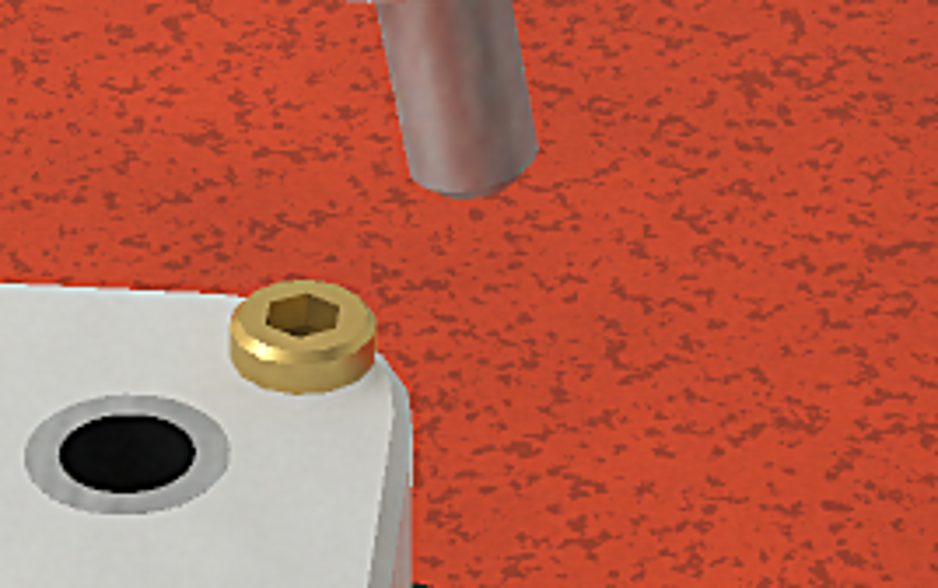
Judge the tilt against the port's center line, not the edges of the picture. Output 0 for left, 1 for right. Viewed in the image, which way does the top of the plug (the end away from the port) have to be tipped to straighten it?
1

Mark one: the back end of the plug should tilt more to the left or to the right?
right

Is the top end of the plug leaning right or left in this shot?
Left.

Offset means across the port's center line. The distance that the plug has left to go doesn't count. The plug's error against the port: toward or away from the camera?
Toward

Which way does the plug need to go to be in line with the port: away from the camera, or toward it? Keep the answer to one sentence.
It needs to go away from the camera.

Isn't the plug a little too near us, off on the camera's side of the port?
Yes

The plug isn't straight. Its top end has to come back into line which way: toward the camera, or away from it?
toward

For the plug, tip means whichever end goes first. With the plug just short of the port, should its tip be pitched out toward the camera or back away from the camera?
Back away from the camera

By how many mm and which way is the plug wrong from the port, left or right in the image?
15 mm right
